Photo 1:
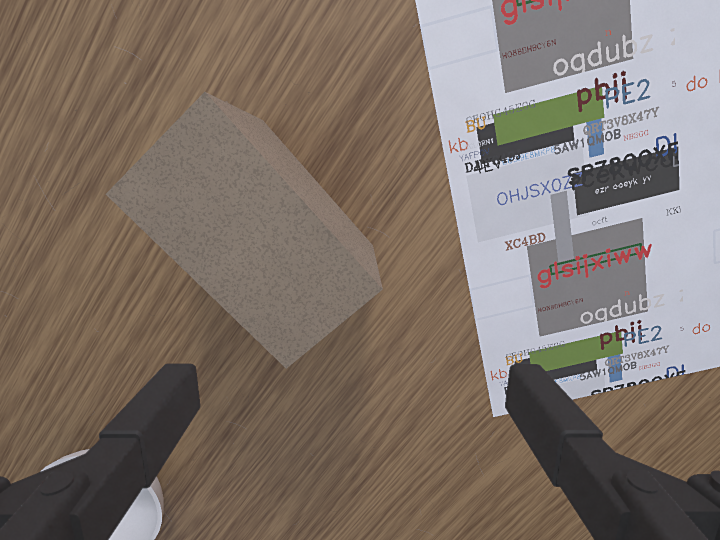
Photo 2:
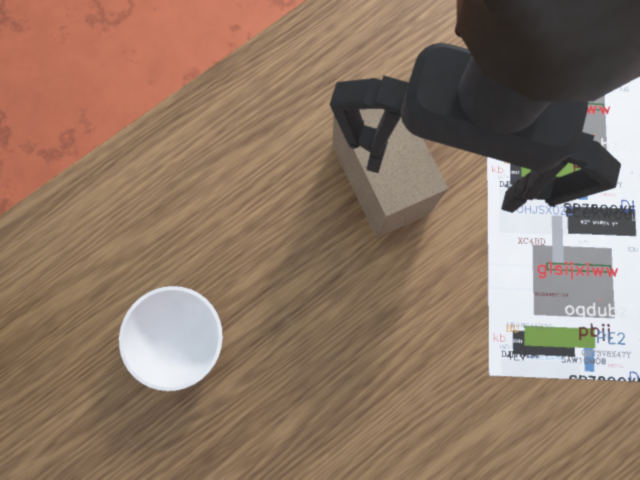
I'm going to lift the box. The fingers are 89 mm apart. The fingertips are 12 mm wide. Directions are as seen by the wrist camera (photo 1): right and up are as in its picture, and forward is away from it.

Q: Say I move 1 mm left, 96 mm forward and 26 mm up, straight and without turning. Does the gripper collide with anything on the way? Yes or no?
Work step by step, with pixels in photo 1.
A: Path of the gripper's tip: (353, 386) to (354, 284)
Height above the table: 139 mm to 40 mm
After 50 mm, a finger hits the box at (242, 302).
Answer: Yes
